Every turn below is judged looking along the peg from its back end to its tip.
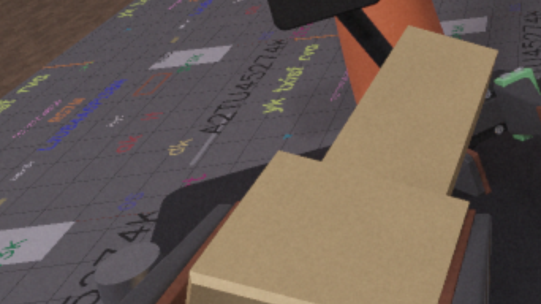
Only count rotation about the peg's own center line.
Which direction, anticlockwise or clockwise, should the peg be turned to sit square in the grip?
Anticlockwise
